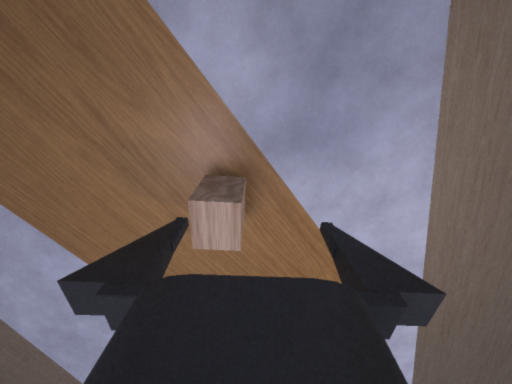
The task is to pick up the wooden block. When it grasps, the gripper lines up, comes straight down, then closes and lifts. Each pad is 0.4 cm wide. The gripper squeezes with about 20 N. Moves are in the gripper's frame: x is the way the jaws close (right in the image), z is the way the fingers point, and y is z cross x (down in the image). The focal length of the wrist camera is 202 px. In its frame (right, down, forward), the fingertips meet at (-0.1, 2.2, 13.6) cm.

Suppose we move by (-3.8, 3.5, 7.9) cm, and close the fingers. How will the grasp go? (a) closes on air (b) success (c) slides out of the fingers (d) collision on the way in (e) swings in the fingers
b

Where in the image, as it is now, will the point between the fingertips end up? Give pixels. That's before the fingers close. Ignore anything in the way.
(220, 208)
